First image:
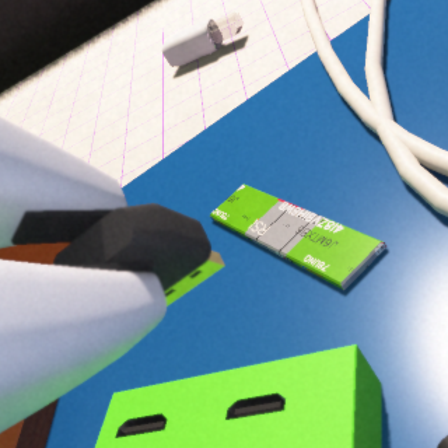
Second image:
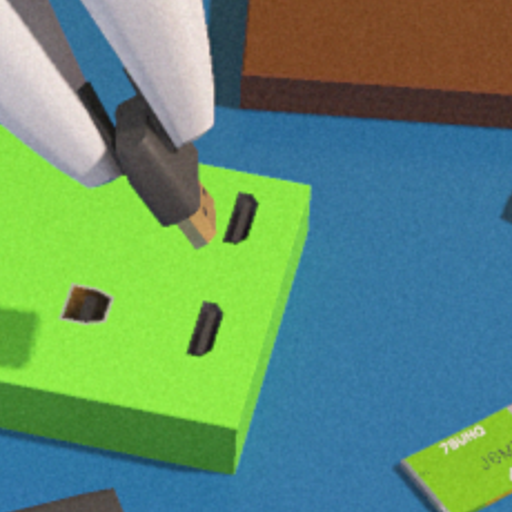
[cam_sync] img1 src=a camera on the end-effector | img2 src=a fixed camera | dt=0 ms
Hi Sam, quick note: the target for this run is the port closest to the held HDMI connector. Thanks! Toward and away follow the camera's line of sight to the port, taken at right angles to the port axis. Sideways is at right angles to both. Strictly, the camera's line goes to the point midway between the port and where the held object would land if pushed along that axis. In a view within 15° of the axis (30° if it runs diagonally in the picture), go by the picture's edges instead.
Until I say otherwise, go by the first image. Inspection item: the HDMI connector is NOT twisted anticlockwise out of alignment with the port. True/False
False
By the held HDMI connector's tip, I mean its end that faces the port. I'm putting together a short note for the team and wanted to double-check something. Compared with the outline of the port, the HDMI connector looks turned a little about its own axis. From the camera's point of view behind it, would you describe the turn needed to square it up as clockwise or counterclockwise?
Clockwise
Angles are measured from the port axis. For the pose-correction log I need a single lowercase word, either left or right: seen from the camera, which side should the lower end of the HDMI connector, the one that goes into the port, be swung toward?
left
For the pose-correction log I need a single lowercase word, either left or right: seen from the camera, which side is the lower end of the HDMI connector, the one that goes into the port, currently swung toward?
right
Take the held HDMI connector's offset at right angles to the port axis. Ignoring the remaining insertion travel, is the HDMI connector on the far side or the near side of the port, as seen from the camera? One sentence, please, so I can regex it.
It is on the near side.
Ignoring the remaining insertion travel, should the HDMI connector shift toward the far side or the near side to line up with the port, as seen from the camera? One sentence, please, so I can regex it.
It should shift toward the far side.
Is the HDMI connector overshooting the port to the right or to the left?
right
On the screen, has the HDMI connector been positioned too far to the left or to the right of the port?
It has been positioned too far to the right.
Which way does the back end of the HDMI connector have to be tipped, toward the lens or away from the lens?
Away from the lens
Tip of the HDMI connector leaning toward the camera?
No
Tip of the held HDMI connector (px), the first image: (191, 276)
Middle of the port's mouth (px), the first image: (255, 405)
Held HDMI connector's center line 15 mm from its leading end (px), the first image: (139, 262)
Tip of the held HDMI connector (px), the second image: (205, 222)
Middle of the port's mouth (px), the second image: (206, 329)
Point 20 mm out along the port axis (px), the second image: (208, 261)
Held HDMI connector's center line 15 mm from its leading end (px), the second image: (163, 166)
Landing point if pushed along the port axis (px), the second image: (201, 357)
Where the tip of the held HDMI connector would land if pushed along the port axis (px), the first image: (285, 397)
